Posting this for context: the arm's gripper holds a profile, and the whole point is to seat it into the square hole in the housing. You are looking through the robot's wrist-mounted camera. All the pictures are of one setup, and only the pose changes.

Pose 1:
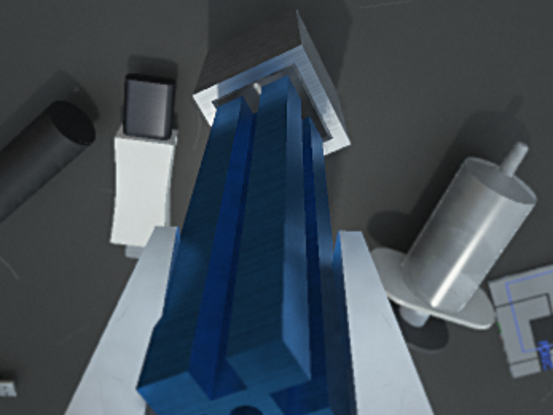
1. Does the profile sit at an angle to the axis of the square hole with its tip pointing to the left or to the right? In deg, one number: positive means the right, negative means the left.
2

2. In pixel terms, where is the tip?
[270, 123]

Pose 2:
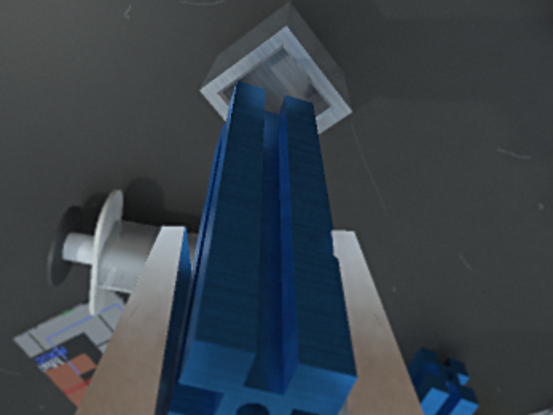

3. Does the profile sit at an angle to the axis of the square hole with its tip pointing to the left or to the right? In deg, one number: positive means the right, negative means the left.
-3

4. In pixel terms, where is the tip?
[263, 126]

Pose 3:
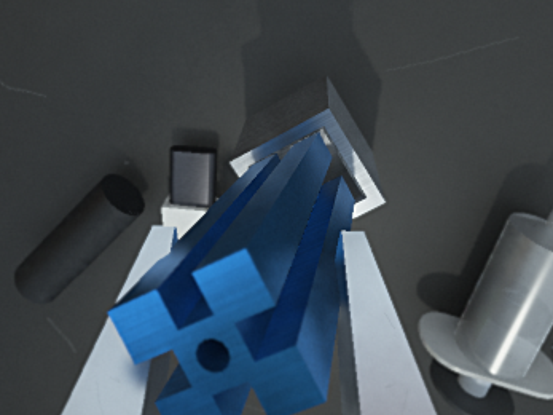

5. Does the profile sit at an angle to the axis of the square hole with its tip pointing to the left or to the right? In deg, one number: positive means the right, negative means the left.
7

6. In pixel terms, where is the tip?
[302, 182]

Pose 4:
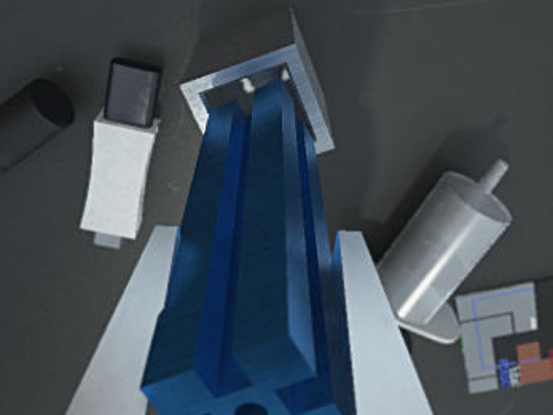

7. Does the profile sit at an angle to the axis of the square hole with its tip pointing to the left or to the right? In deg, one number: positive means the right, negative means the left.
0

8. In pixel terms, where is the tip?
[262, 126]

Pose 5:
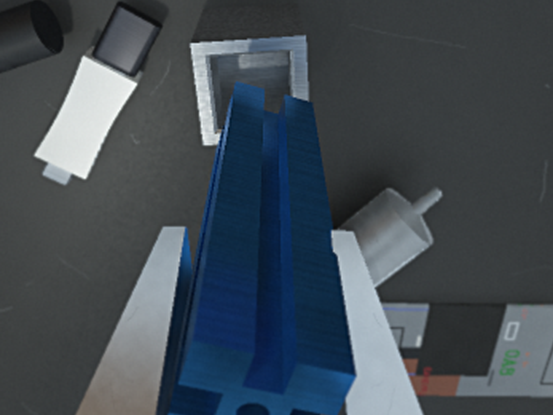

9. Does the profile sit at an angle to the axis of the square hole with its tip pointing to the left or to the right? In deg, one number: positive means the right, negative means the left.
1

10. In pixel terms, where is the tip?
[263, 126]

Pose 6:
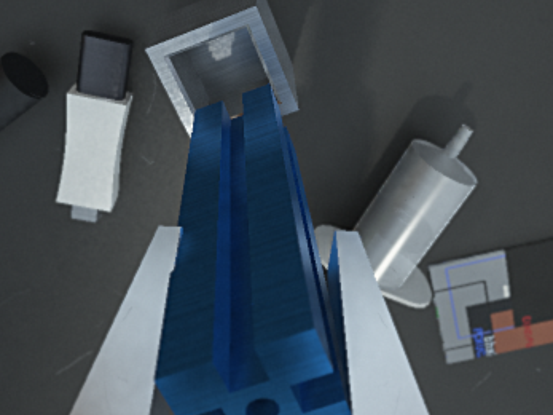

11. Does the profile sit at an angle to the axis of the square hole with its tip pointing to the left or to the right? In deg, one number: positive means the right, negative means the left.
-3

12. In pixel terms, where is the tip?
[246, 130]

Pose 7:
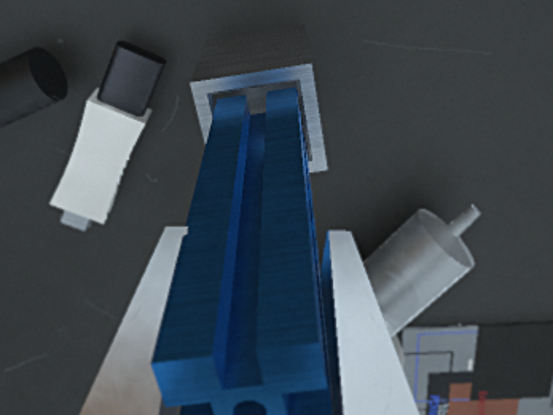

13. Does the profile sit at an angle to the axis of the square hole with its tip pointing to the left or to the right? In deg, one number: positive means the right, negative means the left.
0

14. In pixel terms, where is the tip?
[263, 128]

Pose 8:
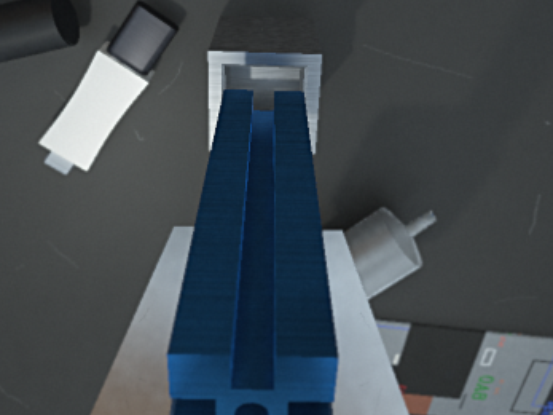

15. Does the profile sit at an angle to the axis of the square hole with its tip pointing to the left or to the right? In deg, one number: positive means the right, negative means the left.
0

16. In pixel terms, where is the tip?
[263, 126]
